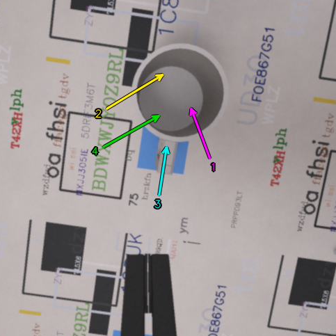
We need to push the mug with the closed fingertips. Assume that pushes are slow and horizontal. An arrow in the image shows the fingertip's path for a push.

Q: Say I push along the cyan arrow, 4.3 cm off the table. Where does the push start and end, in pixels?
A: From [159, 194] to [166, 147]

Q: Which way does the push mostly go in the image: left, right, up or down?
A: up

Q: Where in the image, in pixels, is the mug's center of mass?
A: [172, 104]

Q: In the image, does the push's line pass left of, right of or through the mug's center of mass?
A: Through it

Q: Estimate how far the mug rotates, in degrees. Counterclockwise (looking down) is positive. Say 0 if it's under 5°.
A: 0
